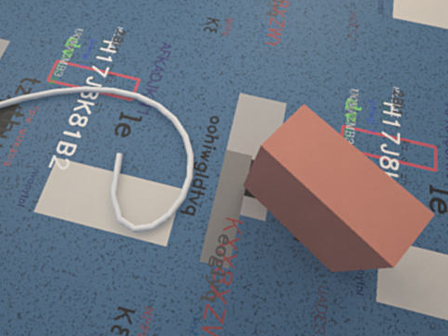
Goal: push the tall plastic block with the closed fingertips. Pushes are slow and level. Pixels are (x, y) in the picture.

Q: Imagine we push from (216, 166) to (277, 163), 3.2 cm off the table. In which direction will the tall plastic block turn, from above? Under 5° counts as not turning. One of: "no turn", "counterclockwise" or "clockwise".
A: clockwise

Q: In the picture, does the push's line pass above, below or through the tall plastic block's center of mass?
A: Above it

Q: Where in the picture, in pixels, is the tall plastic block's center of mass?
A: (319, 196)
